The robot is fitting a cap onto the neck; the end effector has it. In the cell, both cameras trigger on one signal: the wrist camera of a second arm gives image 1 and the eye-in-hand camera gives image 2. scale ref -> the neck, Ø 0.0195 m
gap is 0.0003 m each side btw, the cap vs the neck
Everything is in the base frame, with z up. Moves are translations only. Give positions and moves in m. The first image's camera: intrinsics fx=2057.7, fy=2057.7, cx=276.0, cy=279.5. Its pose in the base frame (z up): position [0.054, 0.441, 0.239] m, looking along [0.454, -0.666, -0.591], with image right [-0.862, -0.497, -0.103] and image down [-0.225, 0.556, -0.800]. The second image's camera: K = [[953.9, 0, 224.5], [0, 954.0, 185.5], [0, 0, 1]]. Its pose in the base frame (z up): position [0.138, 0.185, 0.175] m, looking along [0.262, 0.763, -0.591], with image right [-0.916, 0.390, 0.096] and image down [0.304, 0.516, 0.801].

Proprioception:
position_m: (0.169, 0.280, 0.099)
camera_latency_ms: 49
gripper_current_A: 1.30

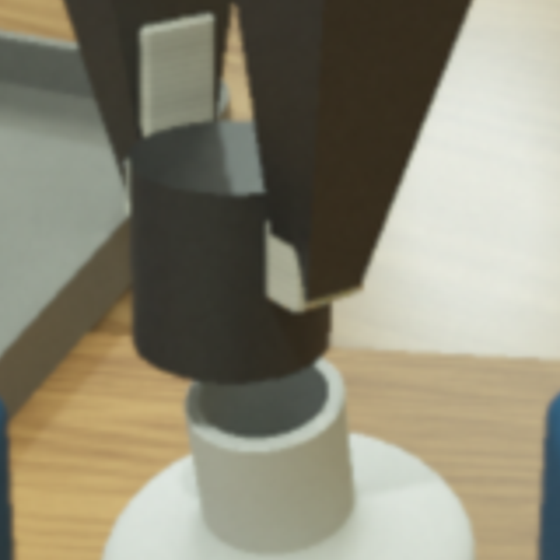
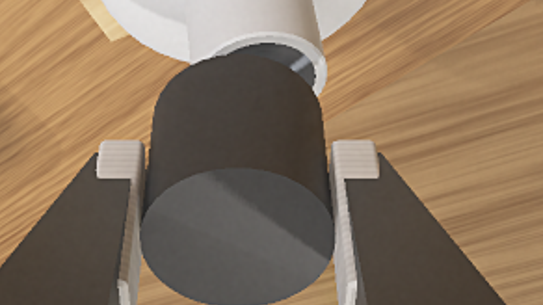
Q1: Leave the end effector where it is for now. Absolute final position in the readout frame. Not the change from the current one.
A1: (0.169, 0.280, 0.099)
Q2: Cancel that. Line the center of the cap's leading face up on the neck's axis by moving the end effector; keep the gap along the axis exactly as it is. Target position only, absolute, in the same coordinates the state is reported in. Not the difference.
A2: (0.165, 0.281, 0.099)
